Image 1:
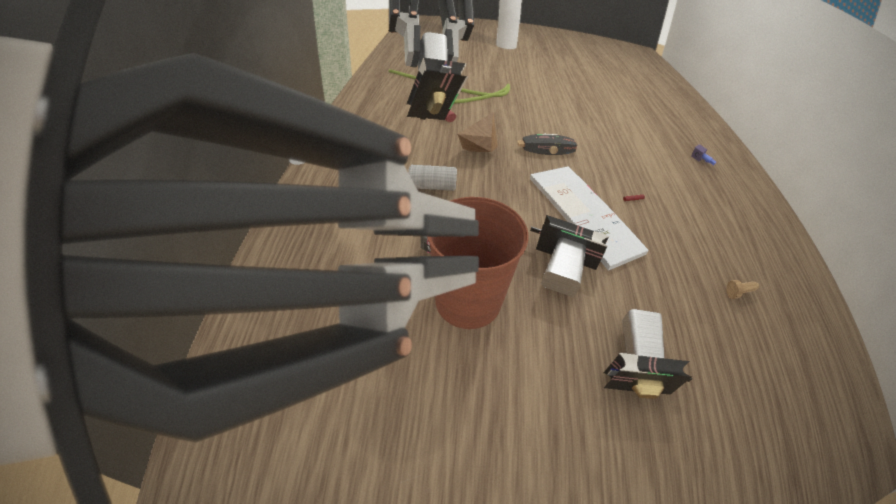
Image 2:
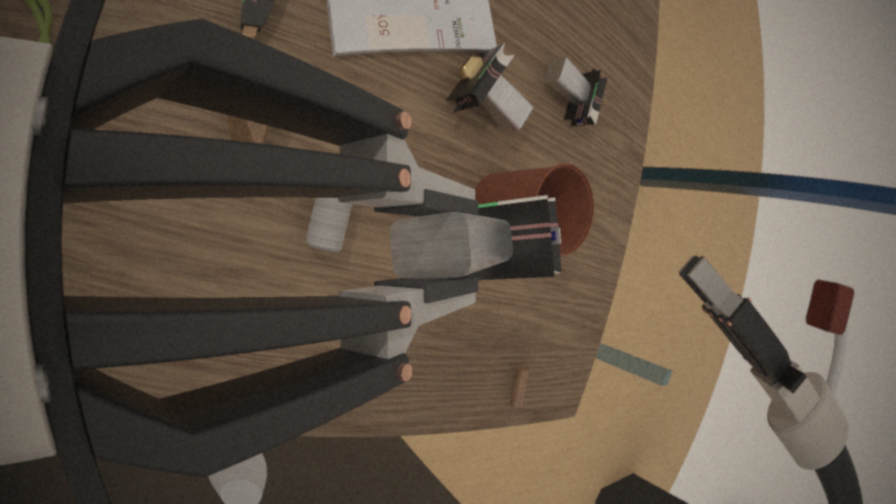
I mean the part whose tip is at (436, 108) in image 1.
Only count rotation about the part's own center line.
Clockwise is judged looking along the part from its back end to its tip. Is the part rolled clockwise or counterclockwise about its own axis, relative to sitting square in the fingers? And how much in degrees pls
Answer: counterclockwise, 4°
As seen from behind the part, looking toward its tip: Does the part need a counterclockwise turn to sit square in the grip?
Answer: no
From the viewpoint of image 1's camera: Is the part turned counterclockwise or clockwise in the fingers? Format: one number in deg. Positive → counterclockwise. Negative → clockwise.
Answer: -4
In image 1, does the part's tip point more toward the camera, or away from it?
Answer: toward
